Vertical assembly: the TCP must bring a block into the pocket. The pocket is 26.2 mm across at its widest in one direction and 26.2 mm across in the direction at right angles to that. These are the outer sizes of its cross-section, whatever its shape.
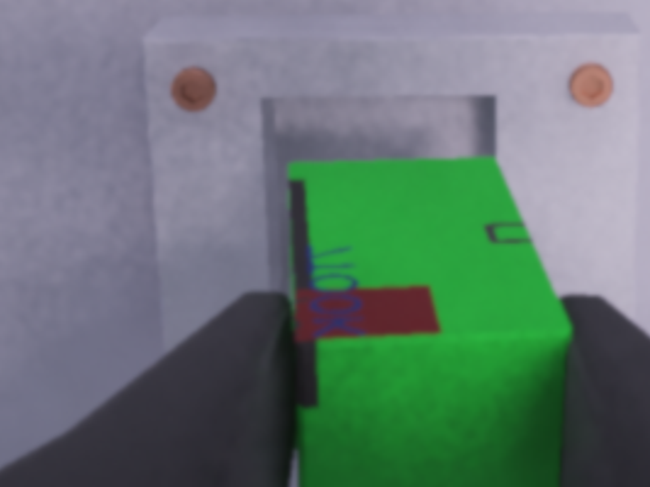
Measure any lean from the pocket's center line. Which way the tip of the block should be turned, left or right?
It should be turned to the right.

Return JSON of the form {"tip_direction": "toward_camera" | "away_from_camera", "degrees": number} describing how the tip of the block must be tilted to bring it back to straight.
{"tip_direction": "away_from_camera", "degrees": 2.8}

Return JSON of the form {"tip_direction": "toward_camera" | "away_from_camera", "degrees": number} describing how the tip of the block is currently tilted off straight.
{"tip_direction": "toward_camera", "degrees": 2.8}

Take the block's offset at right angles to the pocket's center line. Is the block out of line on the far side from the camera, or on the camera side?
On the camera side, 2.4 mm.

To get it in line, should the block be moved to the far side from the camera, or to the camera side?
To the far side from the camera, 2.4 mm.

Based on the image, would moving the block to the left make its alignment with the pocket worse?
No
